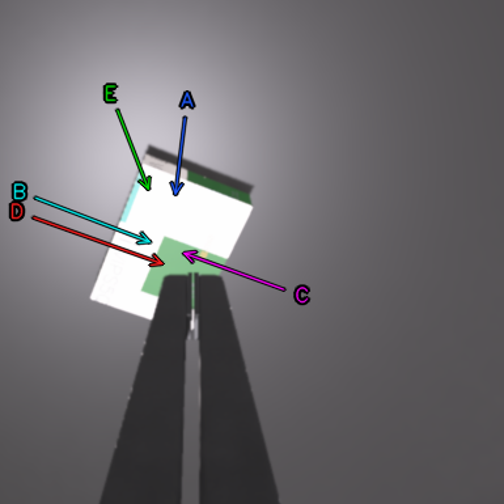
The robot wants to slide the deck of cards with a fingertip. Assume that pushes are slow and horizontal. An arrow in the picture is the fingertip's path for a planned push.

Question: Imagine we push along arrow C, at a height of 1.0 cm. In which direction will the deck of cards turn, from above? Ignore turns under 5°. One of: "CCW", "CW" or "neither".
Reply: neither
